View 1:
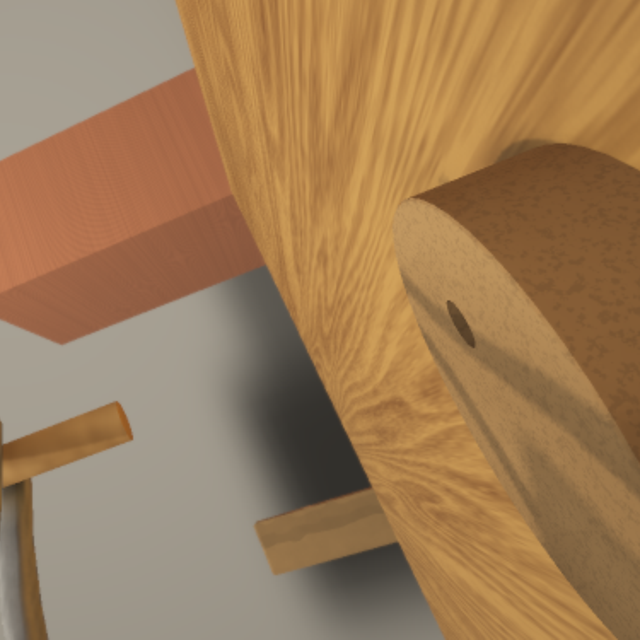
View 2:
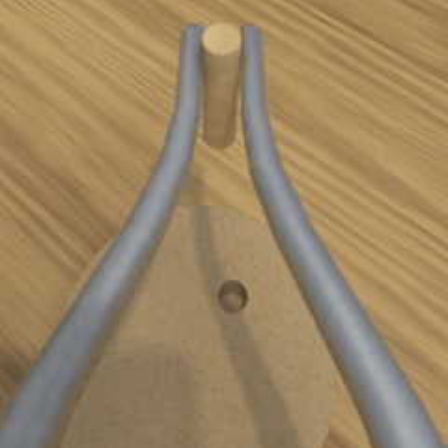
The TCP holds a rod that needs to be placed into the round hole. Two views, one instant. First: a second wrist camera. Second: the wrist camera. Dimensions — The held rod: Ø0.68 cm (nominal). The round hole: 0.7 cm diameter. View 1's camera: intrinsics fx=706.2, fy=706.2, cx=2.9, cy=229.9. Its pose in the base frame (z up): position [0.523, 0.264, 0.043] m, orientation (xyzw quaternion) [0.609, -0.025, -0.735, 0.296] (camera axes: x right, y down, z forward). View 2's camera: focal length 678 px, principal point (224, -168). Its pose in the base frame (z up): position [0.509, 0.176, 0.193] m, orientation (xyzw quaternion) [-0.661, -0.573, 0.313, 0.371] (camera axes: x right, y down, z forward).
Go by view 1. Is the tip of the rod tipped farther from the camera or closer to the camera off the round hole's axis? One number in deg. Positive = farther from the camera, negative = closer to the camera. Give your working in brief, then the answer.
If it were straight, the rod would be seen about 102° from end-on
It's seen about 100° from end-on
Its rear end leans 102 - 100 = 2° closer to the camera, so its tip points farther from the camera
So: 2
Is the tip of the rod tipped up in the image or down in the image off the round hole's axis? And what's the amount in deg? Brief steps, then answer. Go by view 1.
Tip at (124, 420)
20 mm back along its center line: (18, 460)
If it were straight, that would be at (19, 457)
The difference has a component of 2.2 px down in the image
At about 5.98 px/mm, that's 2.2 / 5.98 = 0.4 mm
Its rear end leans asin(0.4 / 20) = 1° that way, so its tip points up in the image
So: 1° up
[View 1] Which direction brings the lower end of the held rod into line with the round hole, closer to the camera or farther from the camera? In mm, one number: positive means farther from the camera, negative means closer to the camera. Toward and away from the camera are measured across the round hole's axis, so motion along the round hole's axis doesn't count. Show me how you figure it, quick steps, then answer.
View 1: tip at (124, 420), round hole at (460, 323)
View 2: tip at (219, 133), round hole at (232, 296)
Let g be the gap along the axis, d the offset away from view 1's camera, and s the offset downward in view 1
s ≈ -2.9 mm
In view 1 it looks 51.3 mm out along the axis: 0.98 g + 0.22 d = 51.3
In view 2 it looks -4.0 mm across the axis (right is positive): -0.76 d - 0.65 s = -4.0
Solving: g = 50.6 mm, d = 7.7 mm
So: -7.7
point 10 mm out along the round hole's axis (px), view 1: (387, 349)
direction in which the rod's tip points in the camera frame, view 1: [0.89, -0.41, -0.22]
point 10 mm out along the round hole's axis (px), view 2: (233, 274)
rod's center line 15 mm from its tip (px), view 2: (220, 87)
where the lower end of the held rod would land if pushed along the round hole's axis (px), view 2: (217, 262)
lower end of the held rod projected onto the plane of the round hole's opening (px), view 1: (438, 309)
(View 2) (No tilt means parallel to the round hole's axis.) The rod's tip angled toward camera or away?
away
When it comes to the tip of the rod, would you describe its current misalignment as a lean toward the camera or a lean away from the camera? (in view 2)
Away
